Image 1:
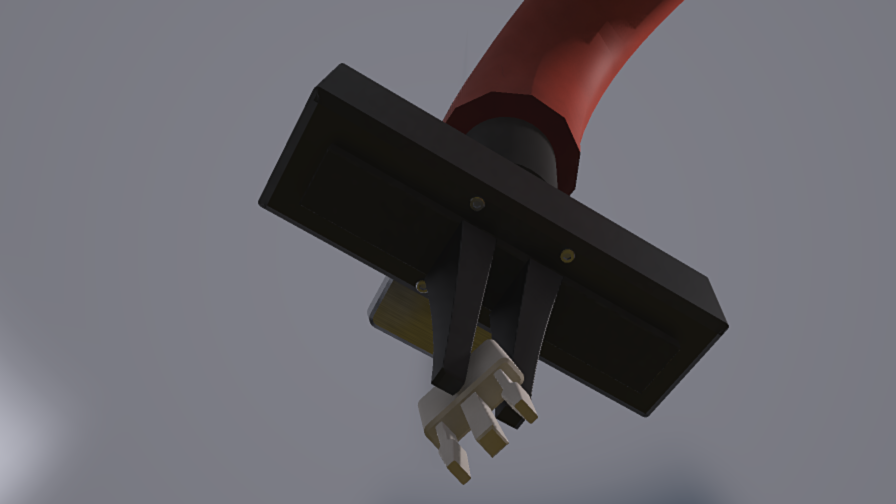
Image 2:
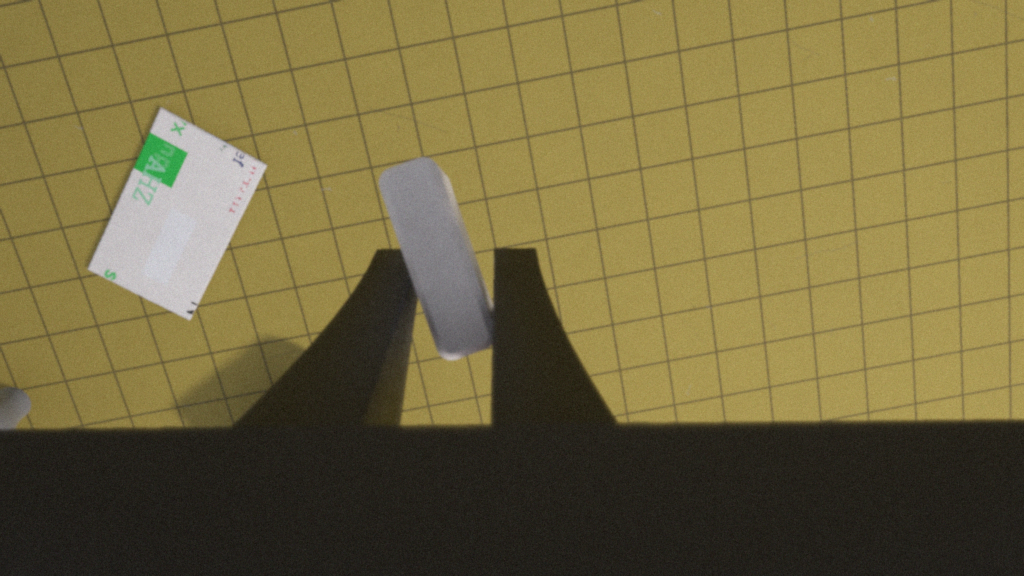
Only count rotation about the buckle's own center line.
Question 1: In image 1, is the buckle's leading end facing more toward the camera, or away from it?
toward
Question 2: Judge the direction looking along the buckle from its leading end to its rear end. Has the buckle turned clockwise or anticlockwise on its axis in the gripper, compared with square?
clockwise
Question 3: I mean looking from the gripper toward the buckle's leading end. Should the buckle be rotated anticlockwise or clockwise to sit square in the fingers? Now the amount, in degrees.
19 degrees clockwise
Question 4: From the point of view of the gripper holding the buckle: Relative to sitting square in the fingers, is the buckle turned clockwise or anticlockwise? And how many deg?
19 degrees anticlockwise
